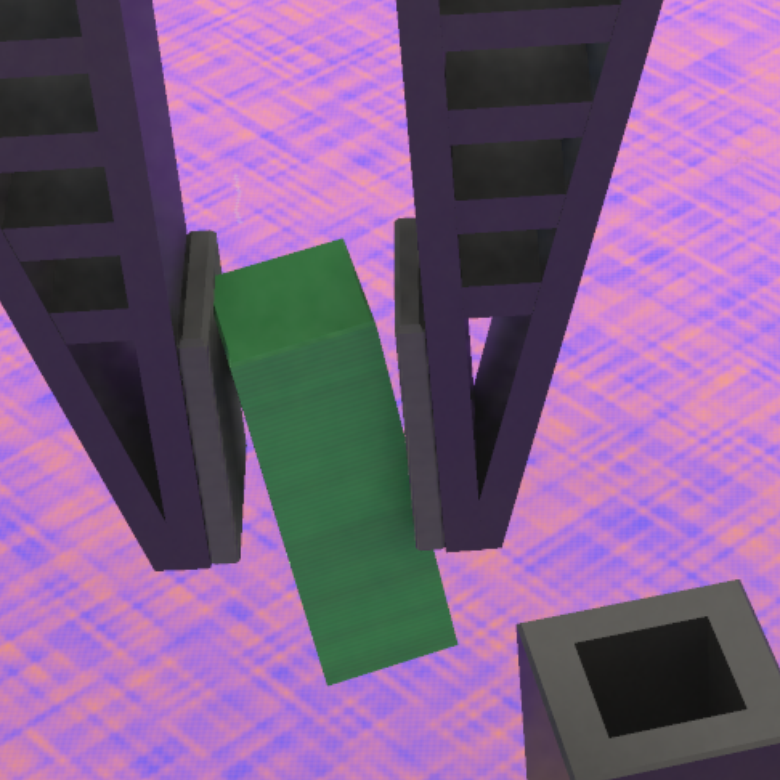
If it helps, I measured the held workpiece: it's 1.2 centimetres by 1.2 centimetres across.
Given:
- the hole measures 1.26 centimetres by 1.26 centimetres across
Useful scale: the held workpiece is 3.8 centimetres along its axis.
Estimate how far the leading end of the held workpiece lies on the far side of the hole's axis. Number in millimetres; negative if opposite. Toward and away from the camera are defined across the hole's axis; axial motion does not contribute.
5.0
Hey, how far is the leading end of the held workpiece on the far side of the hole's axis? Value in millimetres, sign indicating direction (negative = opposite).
5.0
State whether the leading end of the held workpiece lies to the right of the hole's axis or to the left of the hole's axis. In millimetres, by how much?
Left, 24.7 mm
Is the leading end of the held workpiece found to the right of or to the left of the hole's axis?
Left
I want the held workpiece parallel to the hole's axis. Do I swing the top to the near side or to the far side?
Far side
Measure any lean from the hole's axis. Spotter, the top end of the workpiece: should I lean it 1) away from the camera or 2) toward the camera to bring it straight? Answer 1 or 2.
1
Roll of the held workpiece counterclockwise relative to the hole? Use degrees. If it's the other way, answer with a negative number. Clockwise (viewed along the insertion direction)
2
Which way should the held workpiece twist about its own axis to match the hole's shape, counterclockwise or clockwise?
Clockwise
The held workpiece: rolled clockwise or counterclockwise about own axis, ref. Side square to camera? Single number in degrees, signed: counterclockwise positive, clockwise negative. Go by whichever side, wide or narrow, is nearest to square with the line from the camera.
2
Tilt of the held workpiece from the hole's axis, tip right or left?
Right
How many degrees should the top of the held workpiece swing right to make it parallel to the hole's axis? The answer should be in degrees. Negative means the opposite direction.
6
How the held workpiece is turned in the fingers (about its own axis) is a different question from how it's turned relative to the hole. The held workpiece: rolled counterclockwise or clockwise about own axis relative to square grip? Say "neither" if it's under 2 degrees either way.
Counterclockwise
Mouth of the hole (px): (659, 675)
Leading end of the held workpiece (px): (378, 622)
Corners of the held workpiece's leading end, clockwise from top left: (299, 597), (426, 558), (458, 647), (328, 688)
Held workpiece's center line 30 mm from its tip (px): (308, 373)
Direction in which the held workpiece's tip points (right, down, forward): [0.13, 0.73, 0.67]
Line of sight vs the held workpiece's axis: 45 degrees
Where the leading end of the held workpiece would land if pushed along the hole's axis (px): (382, 658)
